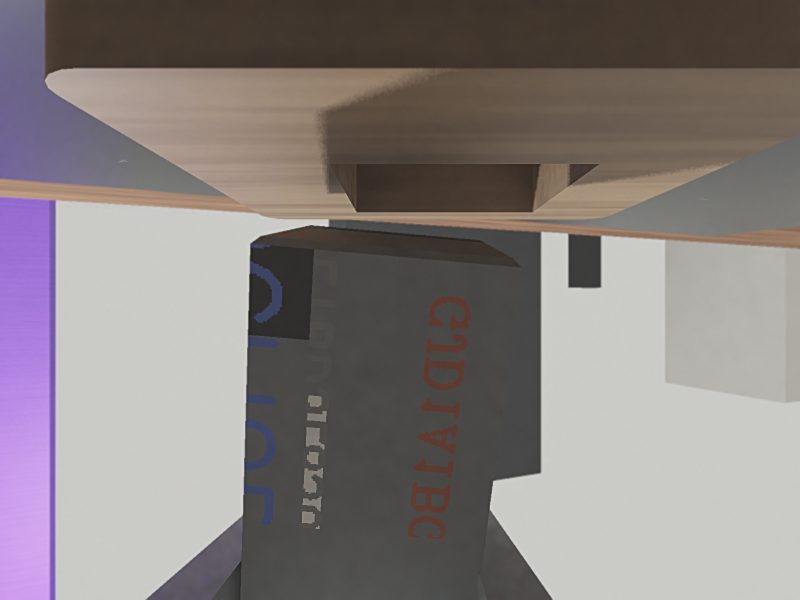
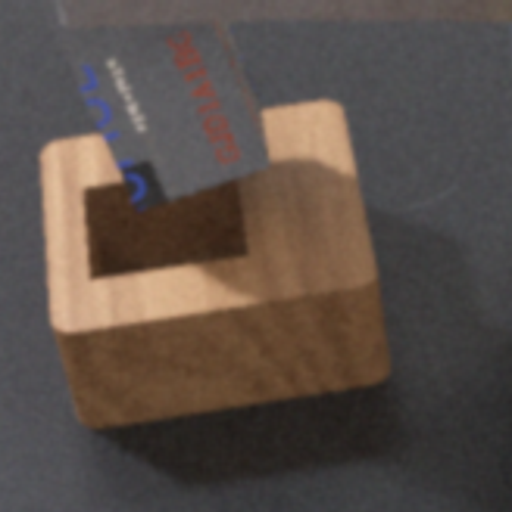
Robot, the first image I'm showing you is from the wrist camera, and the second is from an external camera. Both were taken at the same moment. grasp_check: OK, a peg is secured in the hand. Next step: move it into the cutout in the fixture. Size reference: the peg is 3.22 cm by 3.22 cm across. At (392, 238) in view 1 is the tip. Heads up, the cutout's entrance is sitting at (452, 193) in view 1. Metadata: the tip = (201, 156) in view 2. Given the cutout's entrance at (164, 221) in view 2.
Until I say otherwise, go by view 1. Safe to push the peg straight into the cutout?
Not yet. Tilt the peg's tail end 5° right and 11° toward the camera, pivoting on its tip. Shift the peg 9.6 mm right and 11.4 mm away from the camera. Then slide it straight in.
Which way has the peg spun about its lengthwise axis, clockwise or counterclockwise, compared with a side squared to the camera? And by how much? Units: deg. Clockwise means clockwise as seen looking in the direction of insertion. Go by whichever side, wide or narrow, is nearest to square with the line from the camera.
Counterclockwise, 2°
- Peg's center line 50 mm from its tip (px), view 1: (367, 535)
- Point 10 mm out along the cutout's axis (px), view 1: (452, 251)
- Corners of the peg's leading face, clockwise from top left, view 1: (260, 235), (310, 224), (479, 240), (513, 258)
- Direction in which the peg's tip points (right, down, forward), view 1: [0.09, -0.98, -0.19]
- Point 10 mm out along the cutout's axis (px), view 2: (156, 185)
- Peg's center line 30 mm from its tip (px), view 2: (152, 43)
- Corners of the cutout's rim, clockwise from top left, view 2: (81, 187), (235, 164), (249, 256), (89, 280)
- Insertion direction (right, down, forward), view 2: [0.05, 0.65, 0.75]
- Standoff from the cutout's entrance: 9.1 mm
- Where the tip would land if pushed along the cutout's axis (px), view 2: (207, 189)
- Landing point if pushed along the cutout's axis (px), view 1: (392, 177)
